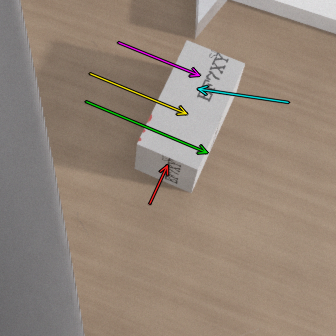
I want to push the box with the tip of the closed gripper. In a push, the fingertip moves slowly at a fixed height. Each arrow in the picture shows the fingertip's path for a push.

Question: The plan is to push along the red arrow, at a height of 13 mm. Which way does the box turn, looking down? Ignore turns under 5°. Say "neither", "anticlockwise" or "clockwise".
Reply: neither
